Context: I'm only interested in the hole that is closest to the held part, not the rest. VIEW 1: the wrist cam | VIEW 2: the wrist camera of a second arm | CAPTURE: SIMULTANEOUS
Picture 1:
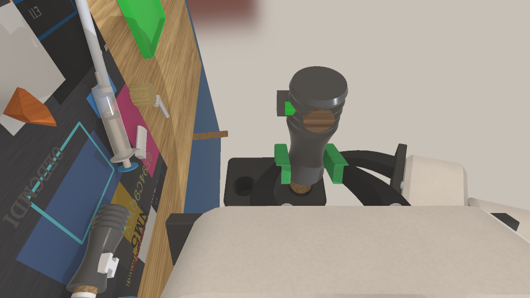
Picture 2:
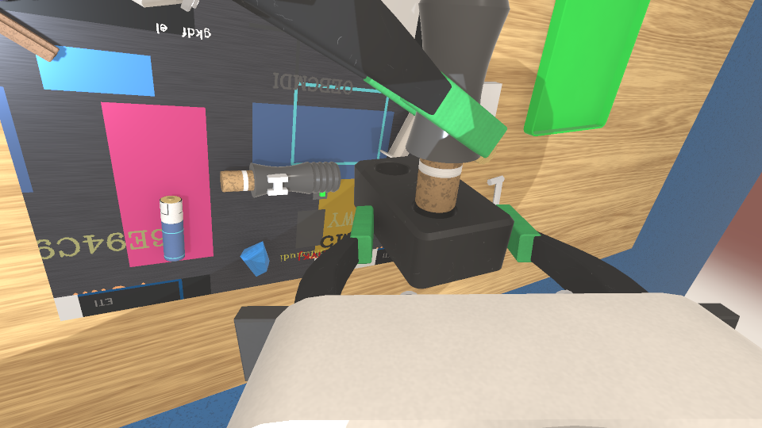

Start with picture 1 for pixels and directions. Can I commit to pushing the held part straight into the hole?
Yes. It's lined up and straight, so push it straight in.
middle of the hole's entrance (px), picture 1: (300, 185)
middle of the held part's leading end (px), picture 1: (300, 184)
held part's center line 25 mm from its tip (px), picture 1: (303, 165)
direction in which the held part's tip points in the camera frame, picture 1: [0.02, 0.61, 0.79]
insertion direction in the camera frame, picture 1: [0.02, 0.61, 0.79]
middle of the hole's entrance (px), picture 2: (434, 207)
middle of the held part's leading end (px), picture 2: (434, 203)
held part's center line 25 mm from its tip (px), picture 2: (443, 141)
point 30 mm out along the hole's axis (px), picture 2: (445, 132)
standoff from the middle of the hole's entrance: 0.002 m
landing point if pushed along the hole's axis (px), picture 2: (434, 207)
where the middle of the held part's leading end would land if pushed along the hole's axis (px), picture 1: (300, 185)
